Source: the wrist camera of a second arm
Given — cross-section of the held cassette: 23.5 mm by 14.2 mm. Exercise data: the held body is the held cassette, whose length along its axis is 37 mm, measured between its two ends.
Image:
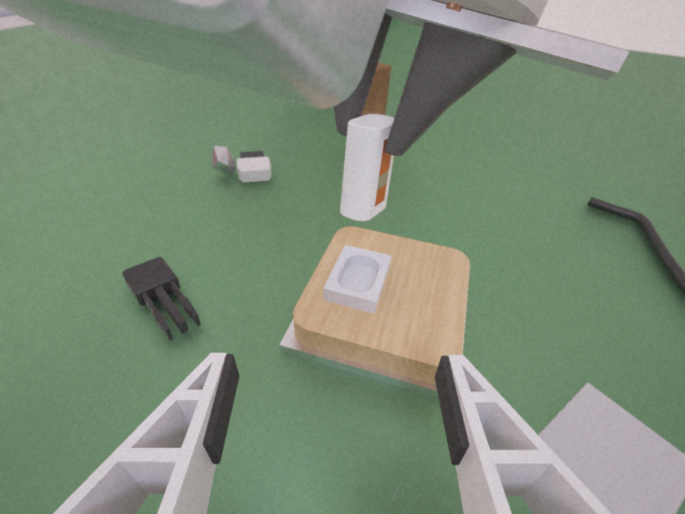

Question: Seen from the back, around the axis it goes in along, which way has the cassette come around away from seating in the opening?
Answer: Clockwise
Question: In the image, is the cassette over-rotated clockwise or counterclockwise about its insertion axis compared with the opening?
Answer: clockwise
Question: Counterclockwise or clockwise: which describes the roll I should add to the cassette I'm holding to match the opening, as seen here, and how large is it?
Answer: Counterclockwise, 14.8°.
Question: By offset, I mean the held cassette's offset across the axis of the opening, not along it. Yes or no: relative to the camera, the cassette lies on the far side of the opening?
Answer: Yes
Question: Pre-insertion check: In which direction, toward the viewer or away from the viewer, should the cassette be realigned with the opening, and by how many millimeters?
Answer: Toward the viewer, 5 mm
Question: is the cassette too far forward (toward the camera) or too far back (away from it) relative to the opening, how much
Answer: too far back, 5 mm
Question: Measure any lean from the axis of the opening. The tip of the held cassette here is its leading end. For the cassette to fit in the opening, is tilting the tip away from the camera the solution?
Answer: Yes
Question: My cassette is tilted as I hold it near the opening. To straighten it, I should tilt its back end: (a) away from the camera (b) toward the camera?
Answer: b
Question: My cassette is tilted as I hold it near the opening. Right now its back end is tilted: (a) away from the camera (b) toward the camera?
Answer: a
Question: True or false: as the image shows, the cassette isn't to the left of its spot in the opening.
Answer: False
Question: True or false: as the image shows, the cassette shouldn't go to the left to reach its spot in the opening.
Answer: True
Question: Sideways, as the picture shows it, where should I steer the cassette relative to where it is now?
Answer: Further right
